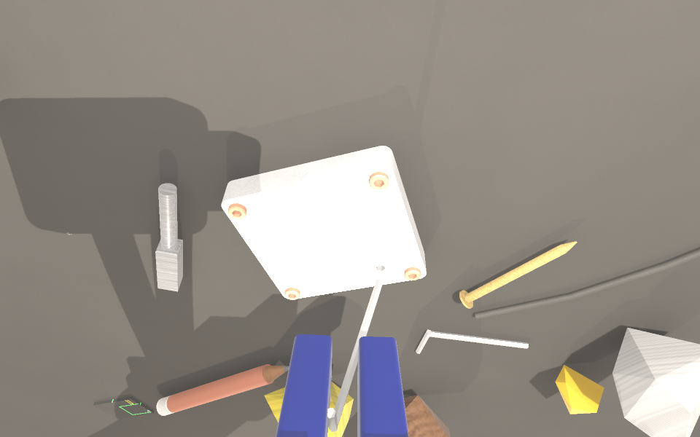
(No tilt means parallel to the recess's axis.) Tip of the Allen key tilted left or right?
Right
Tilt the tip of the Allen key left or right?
Left
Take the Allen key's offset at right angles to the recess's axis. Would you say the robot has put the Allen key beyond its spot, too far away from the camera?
No
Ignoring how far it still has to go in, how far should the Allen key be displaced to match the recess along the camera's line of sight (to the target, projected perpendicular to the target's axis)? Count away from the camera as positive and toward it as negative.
+9.6 mm
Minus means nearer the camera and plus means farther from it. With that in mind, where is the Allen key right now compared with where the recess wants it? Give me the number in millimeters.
-9.6 mm
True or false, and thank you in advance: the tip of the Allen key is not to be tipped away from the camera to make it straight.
False
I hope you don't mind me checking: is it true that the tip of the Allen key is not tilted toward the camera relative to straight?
No
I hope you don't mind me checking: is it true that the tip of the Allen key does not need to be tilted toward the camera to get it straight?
Yes
